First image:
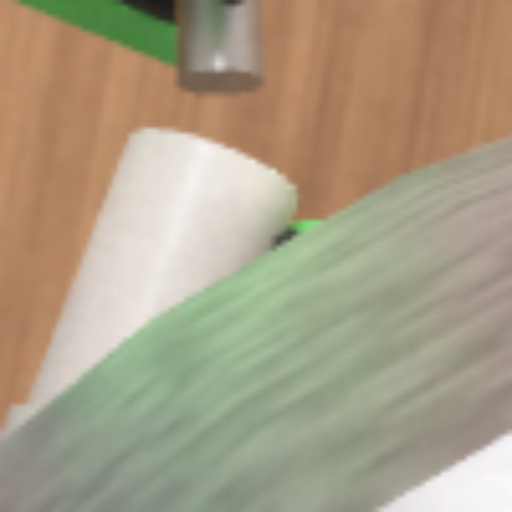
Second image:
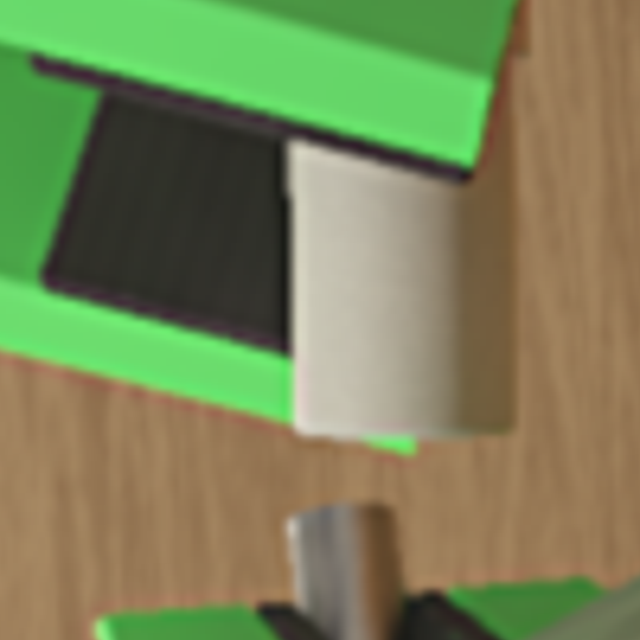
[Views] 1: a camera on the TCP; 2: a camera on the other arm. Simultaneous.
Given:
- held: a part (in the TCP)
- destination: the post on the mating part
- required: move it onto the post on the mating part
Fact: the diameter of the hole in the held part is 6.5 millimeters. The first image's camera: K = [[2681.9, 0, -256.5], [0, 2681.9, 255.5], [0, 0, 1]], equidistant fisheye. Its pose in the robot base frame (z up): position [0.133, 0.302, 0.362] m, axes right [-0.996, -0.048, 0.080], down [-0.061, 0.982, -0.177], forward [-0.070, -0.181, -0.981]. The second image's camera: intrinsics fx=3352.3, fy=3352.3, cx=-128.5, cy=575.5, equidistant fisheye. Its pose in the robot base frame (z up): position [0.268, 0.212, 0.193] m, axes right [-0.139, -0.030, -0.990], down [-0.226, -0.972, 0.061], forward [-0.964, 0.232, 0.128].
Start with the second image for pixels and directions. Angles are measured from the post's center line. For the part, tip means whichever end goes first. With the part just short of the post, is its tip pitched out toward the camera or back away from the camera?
Back away from the camera

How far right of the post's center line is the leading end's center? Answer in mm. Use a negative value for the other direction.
4.1

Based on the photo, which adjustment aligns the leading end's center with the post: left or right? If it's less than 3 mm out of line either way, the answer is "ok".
Left

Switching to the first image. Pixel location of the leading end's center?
(214, 165)

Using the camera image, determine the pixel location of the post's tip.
(220, 82)

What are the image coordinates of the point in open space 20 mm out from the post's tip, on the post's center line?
(224, 373)

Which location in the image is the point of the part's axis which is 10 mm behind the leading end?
(164, 299)

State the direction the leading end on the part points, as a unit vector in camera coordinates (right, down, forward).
[0.37, -0.92, 0.14]

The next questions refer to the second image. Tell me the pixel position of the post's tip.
(342, 517)

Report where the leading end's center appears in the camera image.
(407, 431)

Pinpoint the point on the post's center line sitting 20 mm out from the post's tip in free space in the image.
(302, 178)

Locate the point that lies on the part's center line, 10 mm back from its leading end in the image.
(405, 250)

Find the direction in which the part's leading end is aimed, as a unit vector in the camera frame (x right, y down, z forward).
[0.02, 0.99, 0.10]

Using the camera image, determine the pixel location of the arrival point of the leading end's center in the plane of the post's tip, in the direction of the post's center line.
(417, 512)

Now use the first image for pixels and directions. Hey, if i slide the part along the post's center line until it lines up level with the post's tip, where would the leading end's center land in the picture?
(213, 100)
